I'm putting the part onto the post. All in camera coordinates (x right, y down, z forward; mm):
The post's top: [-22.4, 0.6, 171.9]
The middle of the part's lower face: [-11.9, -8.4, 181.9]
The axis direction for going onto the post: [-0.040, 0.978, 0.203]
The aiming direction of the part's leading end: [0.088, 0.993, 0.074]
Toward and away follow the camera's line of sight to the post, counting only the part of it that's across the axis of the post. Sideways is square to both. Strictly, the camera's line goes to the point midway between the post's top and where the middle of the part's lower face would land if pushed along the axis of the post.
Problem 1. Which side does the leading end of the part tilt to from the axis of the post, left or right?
right

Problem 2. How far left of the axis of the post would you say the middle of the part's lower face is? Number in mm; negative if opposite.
-11.3

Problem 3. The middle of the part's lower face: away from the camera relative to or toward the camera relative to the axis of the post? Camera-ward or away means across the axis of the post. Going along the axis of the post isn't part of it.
away

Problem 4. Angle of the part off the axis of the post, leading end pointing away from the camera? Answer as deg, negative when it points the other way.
-8.1
